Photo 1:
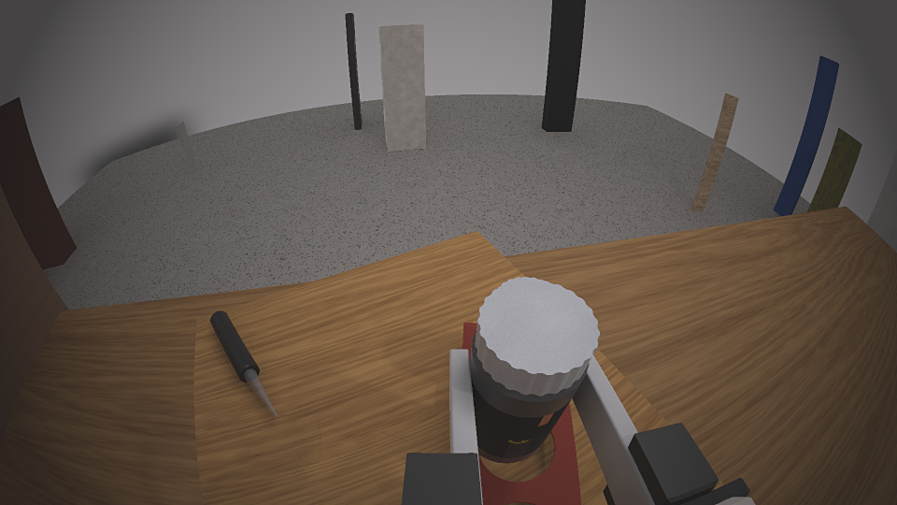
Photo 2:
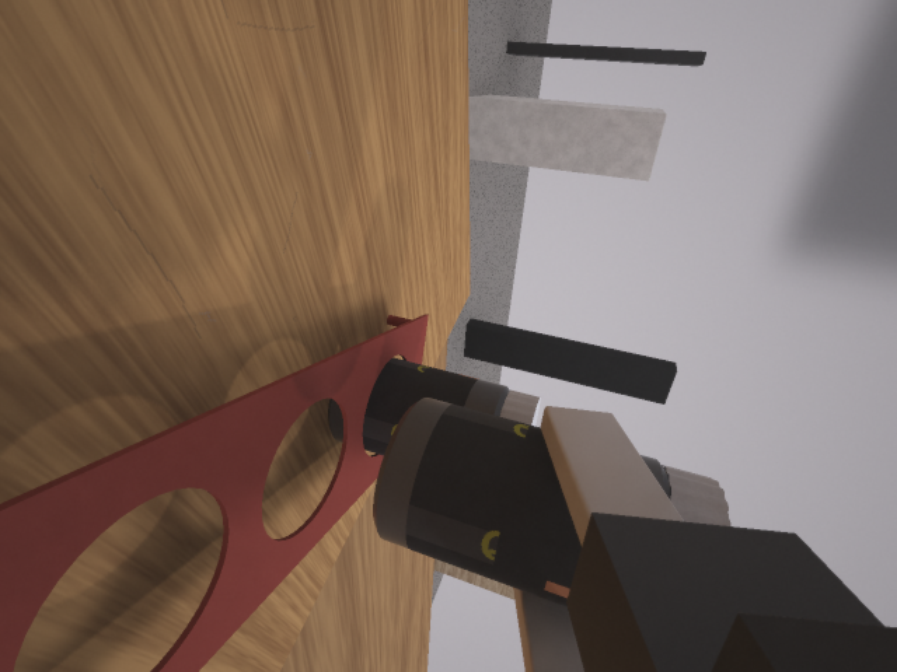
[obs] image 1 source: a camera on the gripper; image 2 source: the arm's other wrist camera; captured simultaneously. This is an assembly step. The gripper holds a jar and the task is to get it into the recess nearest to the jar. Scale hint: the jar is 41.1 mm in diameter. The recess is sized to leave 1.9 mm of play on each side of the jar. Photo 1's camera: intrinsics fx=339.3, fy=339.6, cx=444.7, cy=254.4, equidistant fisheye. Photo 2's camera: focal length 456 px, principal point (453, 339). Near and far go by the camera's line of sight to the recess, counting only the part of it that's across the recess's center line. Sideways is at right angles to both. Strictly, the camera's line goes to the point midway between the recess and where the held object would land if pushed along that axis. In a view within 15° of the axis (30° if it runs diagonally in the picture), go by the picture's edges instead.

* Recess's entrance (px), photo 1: (517, 445)
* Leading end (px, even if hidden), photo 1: (505, 426)
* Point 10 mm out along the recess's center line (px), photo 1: (520, 439)
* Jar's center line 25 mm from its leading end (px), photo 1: (513, 403)
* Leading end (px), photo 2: (403, 464)
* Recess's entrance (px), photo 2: (310, 467)
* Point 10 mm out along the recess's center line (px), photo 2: (338, 476)
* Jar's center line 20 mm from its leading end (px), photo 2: (468, 484)
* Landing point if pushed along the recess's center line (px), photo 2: (311, 435)
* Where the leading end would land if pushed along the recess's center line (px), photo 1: (497, 446)

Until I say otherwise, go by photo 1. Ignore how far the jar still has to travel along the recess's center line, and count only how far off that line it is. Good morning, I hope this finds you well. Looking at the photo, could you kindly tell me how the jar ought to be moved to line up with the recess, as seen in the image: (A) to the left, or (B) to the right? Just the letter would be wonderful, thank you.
B

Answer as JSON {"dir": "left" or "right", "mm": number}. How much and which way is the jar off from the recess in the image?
{"dir": "left", "mm": 10.3}
